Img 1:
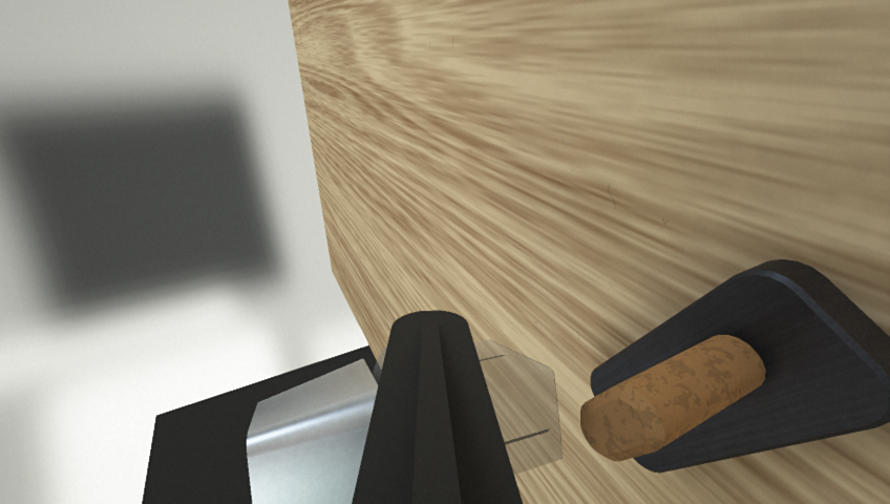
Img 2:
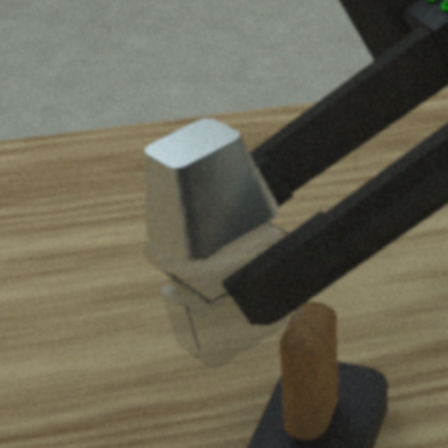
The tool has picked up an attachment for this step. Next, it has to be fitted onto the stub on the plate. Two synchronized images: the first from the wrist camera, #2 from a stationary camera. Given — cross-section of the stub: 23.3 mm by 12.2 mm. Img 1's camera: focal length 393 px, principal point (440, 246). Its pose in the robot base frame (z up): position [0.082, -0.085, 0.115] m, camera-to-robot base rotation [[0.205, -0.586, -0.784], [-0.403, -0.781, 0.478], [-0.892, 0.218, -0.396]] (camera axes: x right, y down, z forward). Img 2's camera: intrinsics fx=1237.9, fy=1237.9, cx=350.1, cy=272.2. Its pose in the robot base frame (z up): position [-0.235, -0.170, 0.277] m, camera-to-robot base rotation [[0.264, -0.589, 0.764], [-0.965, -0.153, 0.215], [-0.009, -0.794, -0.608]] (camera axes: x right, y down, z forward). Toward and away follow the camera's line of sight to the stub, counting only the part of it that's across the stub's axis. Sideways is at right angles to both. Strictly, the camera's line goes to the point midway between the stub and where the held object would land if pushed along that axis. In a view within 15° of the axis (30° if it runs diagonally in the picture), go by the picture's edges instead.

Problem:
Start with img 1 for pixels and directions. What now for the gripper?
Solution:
Swing the attachment's tail end 8° down in the image, pivoting on its leading end. Turn it 35° counterclockwise, as seen from its tail end. Move the attachment 14 mm down in the image and 14 mm closer to the camera. Then guide it straight on.

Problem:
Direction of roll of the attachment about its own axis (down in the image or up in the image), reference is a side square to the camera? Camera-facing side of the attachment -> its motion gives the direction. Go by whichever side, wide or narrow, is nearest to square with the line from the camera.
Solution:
down

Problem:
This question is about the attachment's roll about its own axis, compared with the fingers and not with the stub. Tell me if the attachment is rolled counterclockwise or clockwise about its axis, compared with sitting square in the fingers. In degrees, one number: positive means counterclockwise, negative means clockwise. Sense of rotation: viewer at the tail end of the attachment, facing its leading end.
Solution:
14
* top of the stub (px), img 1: (609, 428)
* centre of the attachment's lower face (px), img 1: (521, 390)
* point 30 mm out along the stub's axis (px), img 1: (477, 502)
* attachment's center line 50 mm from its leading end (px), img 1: (291, 449)
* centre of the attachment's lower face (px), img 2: (239, 328)
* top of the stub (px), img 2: (308, 323)
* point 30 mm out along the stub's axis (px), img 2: (304, 233)
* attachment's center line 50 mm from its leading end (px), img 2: (197, 163)
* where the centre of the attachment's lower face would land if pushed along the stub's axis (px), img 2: (241, 346)
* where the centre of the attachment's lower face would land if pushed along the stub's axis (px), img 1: (542, 381)
